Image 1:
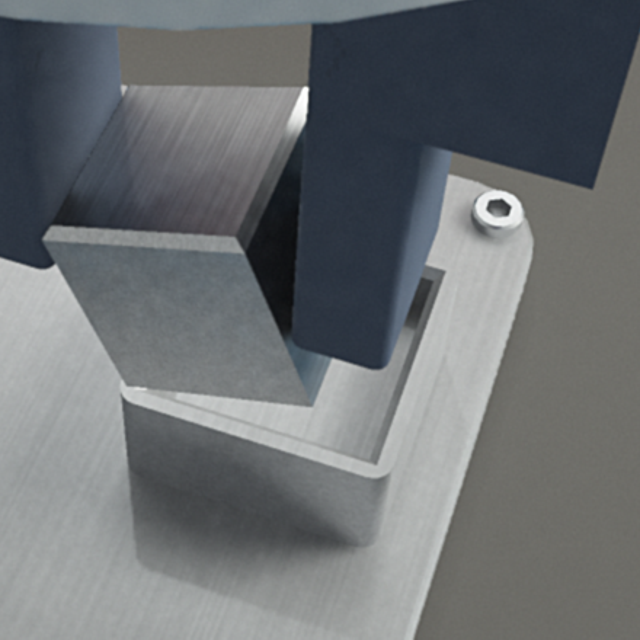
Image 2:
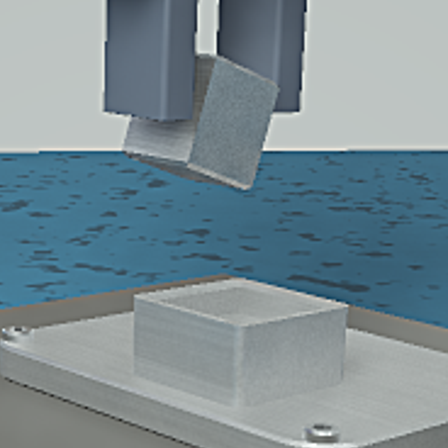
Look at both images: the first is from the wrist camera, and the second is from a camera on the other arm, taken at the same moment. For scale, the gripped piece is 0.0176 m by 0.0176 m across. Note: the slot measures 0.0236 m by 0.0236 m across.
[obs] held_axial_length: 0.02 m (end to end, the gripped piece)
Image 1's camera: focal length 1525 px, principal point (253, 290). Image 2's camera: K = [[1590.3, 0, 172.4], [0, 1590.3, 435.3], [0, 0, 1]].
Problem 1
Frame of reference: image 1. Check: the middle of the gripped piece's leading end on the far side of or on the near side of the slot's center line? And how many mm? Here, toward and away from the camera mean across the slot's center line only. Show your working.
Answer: Image 1: leading end at (254, 322), slot at (294, 328)
Image 2: leading end at (185, 173), slot at (240, 300)
Let g be the gap along the axis, d the offset away from image 1's camera, and s the offset to the right in image 1
s ≈ -3.8 mm
In image 1 it looks 0.3 mm out along the axis: 0.58 g + 0.81 d + 0.02 s = 0.3
In image 2 it looks 22.8 mm out along the axis: 0.98 g - 0.1 d - 0.19 s = 22.8
Solving: g = 21.0 mm, d = -14.6 mm
=> Near side, 14.6 mm
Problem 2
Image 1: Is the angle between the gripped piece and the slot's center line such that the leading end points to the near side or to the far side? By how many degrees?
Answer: Near side, 5 degrees
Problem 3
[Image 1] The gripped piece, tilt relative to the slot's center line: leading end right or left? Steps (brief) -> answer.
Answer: Leading end at (254, 322)
20 mm back along its center line: (180, 159)
If it were straight, that would be at (259, 170)
The difference has a component of 80.8 px left
At about 12.92 px/mm, that's 80.8 / 12.92 = 6.3 mm
Its tail end leans asin(6.3 / 20) = 18° that way, so its leading end points right
=> Right
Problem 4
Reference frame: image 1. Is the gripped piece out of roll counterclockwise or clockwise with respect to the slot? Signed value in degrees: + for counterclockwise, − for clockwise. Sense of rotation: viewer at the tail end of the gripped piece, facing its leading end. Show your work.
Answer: Across its leading end, its midline runs from (174, 315) to (339, 329)
Matched to the slot, that would run from (174, 315) to (339, 329)
So it's rolled about 0°
=> 0
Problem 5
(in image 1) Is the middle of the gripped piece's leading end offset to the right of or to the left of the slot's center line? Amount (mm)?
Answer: Left, 3.8 mm
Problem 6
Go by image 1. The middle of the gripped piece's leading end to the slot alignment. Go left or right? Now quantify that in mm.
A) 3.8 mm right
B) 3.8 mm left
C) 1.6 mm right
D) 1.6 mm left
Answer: A
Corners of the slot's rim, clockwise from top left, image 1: (227, 215), (434, 275), (370, 454), (146, 384)
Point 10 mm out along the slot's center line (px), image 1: (298, 269)
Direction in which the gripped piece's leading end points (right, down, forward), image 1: [0.29, 0.65, 0.70]
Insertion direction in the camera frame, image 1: [-0.02, 0.60, 0.80]
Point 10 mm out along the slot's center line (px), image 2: (243, 246)
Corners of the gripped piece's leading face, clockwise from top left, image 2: (126, 156), (186, 167), (244, 189), (184, 178)
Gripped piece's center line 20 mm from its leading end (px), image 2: (214, 67)
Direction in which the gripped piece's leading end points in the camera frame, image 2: [-0.27, 0.96, 0.07]
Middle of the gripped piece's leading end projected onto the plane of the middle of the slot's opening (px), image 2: (181, 286)
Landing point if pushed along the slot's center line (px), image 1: (251, 447)
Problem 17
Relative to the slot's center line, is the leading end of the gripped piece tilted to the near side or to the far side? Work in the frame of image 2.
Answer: Near side
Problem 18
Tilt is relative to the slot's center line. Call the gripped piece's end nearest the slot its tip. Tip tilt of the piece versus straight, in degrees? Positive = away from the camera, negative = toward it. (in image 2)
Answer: -14°
